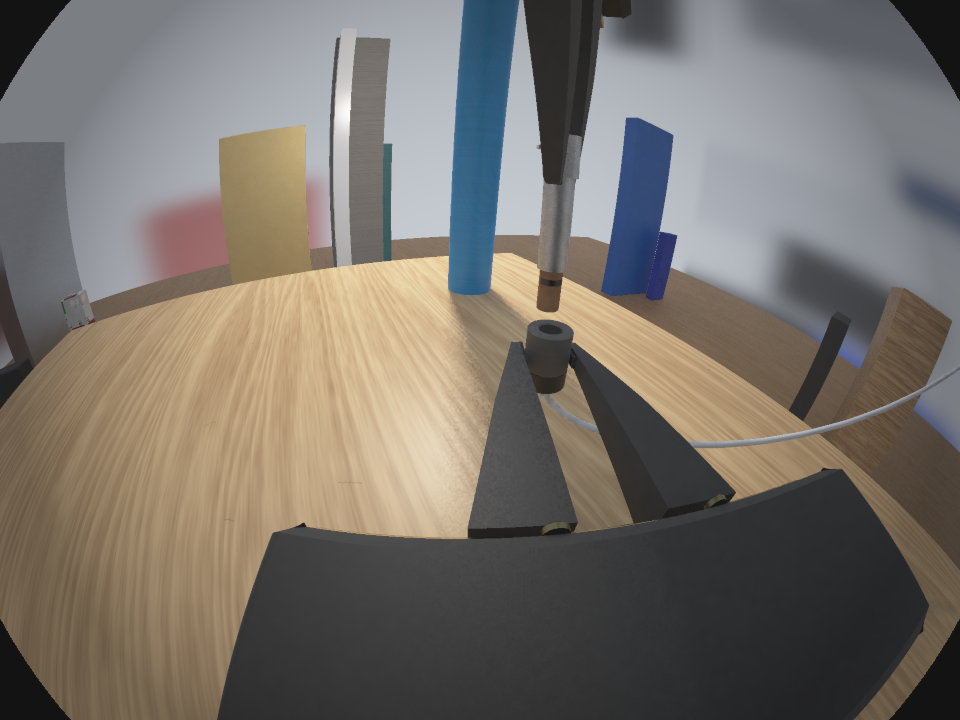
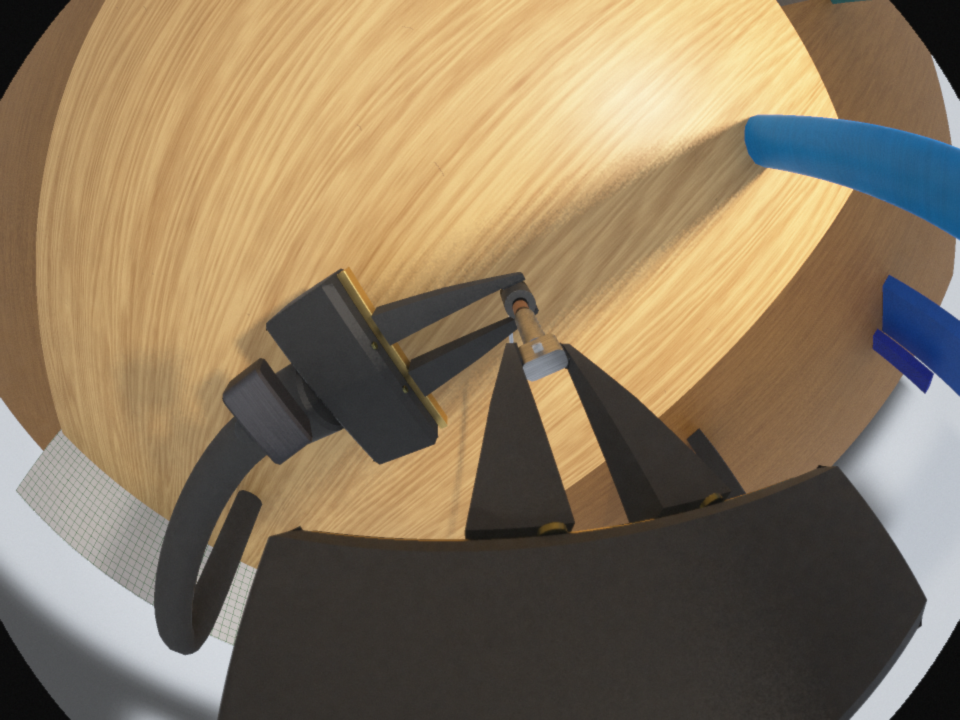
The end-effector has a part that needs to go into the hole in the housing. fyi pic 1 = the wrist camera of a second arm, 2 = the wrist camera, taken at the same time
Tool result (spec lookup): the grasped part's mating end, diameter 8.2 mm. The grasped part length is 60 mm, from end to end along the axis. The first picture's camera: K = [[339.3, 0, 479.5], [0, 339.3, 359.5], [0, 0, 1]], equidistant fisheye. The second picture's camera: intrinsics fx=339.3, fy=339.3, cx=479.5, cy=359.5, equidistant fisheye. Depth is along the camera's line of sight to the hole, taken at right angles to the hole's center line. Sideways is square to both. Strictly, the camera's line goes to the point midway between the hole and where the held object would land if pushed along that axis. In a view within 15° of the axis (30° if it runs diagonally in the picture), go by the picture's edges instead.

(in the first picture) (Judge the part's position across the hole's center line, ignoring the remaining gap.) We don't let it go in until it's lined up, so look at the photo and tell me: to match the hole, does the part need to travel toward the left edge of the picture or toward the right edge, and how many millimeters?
Toward the right edge, 2.2 mm

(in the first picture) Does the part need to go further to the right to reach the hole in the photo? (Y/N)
Y

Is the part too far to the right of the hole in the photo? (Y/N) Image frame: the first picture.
N

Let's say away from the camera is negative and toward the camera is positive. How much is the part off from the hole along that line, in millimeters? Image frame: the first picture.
+1.3 mm

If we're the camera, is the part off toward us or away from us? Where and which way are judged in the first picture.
toward us

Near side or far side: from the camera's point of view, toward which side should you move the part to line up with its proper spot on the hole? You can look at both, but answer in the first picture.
Far side
